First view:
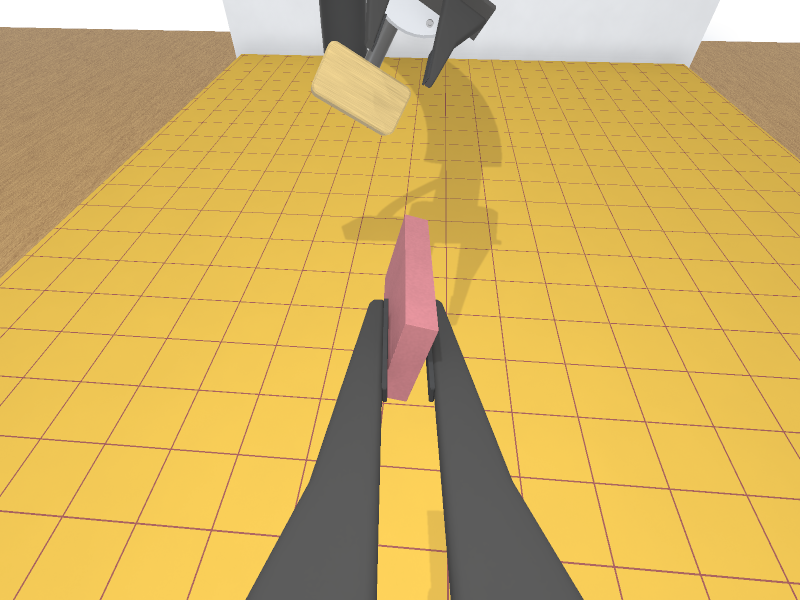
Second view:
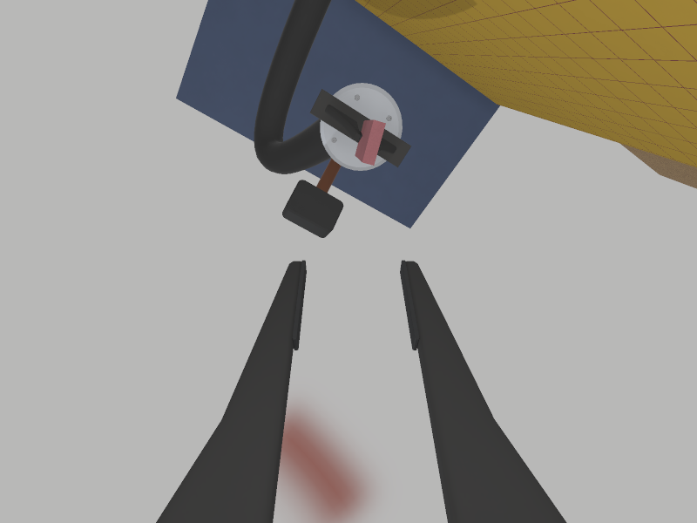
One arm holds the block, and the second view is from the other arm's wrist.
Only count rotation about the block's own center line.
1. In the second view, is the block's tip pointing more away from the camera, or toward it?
Toward
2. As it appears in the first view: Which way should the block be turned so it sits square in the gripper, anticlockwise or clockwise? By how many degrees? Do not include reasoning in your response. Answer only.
Anticlockwise, 15°
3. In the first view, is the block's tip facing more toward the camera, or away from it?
Away
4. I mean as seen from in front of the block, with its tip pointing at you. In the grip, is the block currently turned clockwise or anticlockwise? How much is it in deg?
Anticlockwise, 15°
